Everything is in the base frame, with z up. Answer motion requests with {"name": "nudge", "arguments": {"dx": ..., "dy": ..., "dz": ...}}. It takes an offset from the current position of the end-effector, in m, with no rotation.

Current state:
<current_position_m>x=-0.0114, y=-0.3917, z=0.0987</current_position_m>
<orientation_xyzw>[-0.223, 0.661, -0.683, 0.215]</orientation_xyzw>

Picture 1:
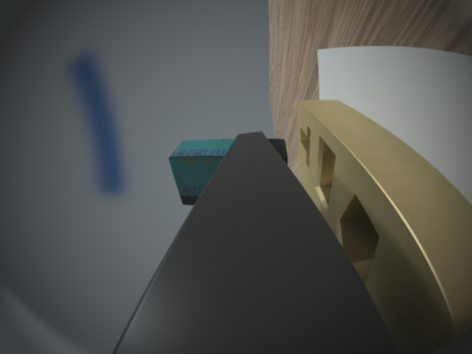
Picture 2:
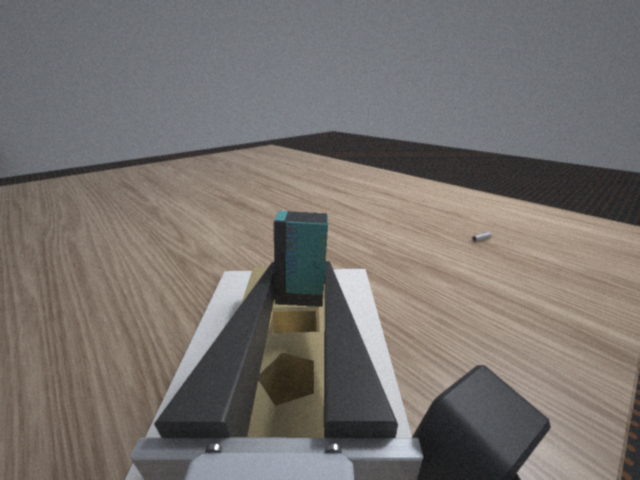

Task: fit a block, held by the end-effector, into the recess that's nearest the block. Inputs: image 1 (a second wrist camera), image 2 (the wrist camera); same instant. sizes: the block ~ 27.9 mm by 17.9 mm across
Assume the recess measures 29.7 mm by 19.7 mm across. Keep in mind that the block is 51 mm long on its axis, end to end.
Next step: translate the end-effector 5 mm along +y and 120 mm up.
{"name": "nudge", "arguments": {"dx": 0.0000, "dy": 0.0050, "dz": 0.1200}}

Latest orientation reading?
[-0.223, 0.661, -0.683, 0.215]
